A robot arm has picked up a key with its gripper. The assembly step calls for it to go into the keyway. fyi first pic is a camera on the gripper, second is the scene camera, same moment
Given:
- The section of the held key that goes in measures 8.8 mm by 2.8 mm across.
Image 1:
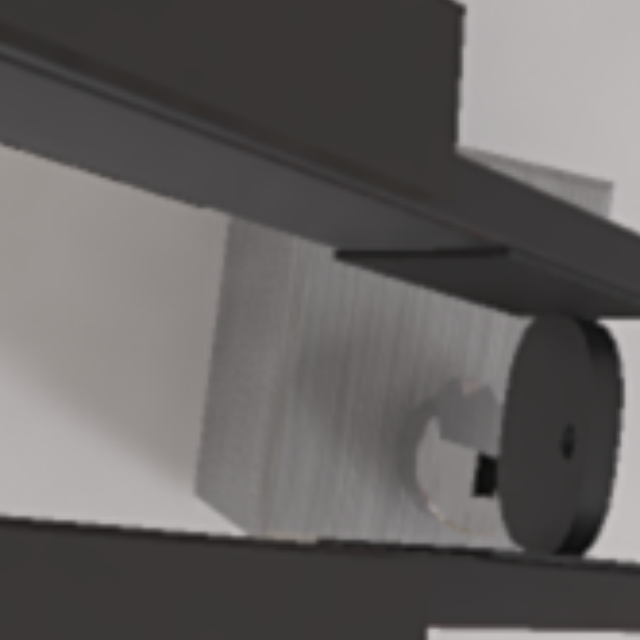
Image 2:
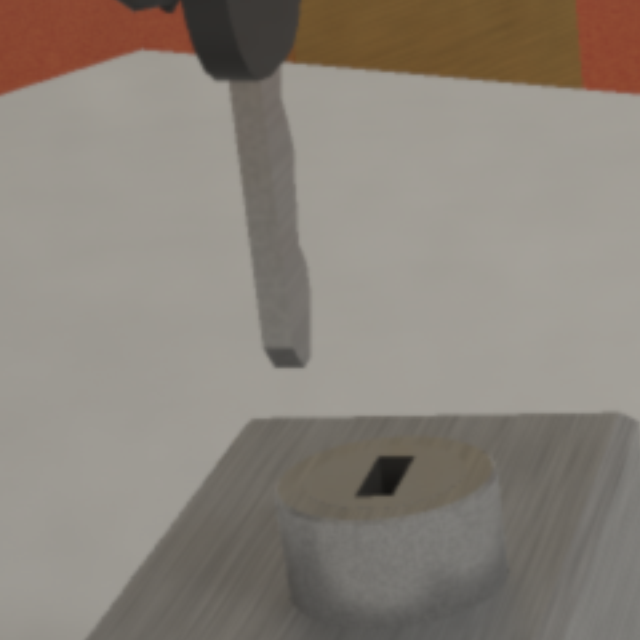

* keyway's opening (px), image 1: (488,464)
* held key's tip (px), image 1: (446,405)
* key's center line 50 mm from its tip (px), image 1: (587,444)
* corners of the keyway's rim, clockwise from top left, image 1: (480,429), (505,433), (495,499), (470,496)
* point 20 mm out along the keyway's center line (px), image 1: (534,481)
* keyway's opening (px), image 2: (385,476)
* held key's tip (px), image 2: (292,363)
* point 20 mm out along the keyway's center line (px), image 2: (356,264)
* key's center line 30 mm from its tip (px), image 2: (252,35)
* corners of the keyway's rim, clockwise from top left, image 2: (378,456), (415,456), (392,496), (354,497)
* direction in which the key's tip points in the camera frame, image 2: [0.03, 0.88, 0.48]
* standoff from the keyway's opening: 8 mm
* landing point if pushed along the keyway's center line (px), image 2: (305,446)
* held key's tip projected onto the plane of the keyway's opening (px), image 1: (429,400)
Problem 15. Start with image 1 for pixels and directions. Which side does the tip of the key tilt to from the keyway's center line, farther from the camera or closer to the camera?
closer
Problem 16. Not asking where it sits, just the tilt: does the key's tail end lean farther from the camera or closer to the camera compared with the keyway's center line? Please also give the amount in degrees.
farther, 2°
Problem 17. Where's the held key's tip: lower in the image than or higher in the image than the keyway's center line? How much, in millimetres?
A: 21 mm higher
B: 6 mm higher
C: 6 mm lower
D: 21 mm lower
B
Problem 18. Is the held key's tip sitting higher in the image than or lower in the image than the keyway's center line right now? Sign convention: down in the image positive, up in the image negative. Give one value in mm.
-6
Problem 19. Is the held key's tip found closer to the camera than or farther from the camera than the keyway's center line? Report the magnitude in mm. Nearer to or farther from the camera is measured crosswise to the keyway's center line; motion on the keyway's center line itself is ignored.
closer, 11 mm
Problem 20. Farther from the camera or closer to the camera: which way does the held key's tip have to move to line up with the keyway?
farther
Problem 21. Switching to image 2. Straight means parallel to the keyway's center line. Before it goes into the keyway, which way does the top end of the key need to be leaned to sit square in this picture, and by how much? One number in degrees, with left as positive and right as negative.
2°
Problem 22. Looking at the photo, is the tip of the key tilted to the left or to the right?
To the left.
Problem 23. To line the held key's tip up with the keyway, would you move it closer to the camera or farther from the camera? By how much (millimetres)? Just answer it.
closer, 10 mm
